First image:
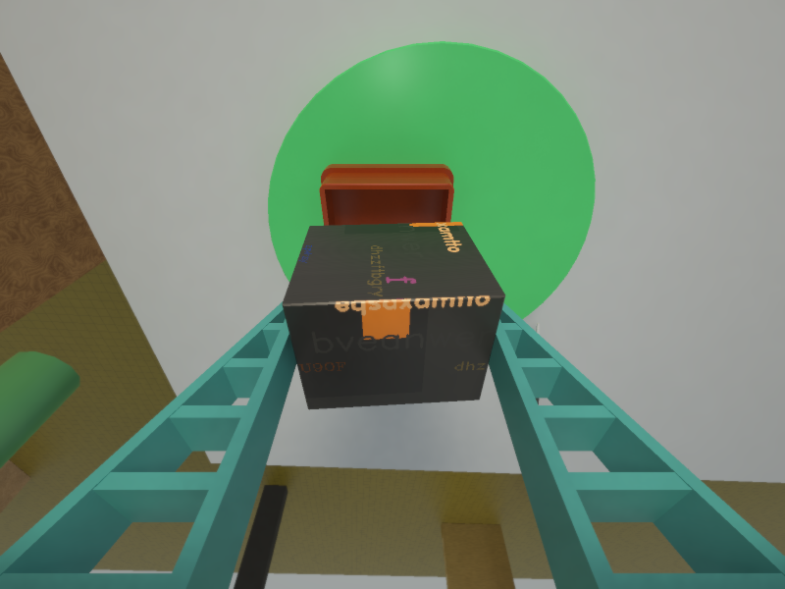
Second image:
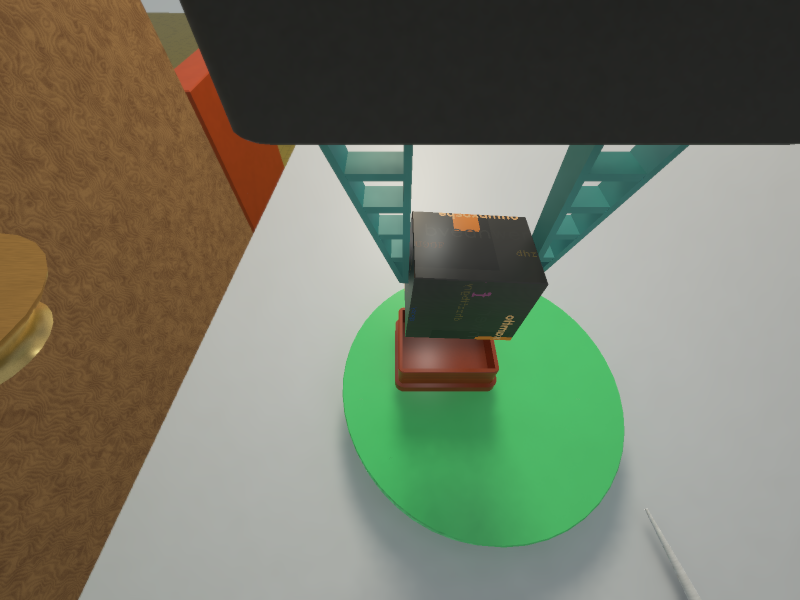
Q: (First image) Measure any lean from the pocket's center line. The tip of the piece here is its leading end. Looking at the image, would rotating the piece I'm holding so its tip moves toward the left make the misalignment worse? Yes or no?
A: Yes
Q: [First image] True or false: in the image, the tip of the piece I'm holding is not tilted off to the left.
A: False
